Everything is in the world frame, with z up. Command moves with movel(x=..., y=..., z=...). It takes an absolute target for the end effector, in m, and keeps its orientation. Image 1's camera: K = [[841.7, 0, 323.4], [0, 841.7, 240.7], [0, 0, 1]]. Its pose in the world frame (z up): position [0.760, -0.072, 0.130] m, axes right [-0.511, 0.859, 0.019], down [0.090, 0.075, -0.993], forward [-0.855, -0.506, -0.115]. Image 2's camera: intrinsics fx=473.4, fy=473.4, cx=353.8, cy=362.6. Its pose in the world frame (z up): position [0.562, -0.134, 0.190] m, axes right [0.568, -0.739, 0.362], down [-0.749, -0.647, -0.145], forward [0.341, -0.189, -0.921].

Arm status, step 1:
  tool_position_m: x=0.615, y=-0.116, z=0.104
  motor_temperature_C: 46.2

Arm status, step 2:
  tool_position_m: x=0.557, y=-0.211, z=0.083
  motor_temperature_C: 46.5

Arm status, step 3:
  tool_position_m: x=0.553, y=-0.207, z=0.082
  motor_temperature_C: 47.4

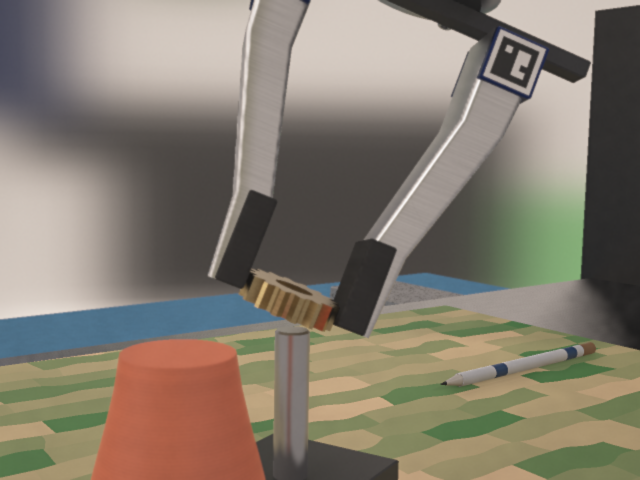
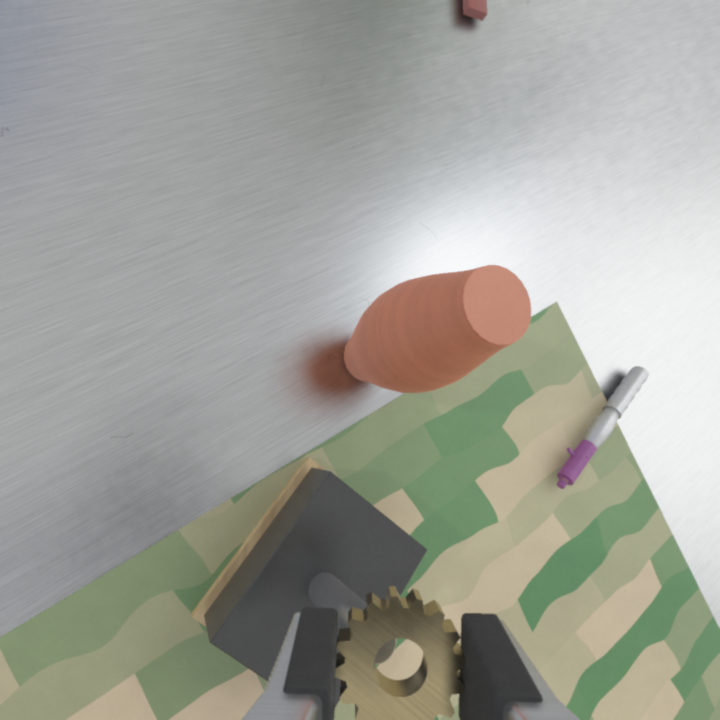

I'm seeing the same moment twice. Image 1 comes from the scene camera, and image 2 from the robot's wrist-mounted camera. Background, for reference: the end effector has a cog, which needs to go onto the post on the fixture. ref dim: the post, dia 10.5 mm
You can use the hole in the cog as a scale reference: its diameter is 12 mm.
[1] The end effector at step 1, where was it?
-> x=0.615, y=-0.116, z=0.104

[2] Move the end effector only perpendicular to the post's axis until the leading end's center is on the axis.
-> movel(x=0.552, y=-0.205, z=0.082)

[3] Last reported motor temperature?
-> 47.4 C
